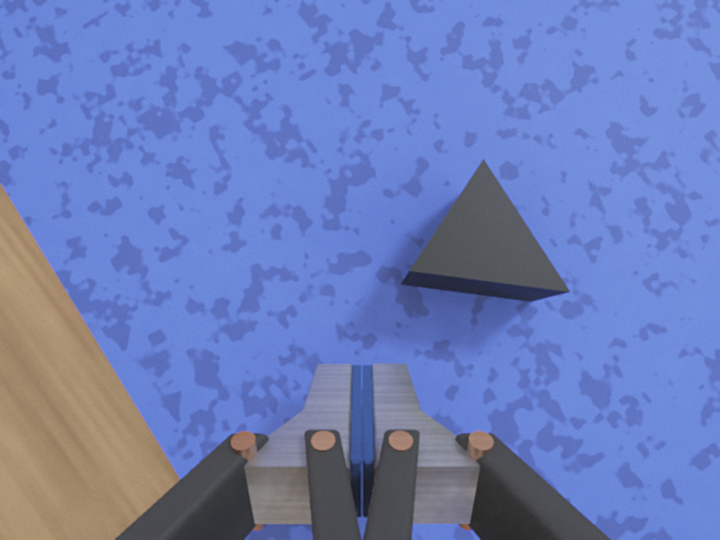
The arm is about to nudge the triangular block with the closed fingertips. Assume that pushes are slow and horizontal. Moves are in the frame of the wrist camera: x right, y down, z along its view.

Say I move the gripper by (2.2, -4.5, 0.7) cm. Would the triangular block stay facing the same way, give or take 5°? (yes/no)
no
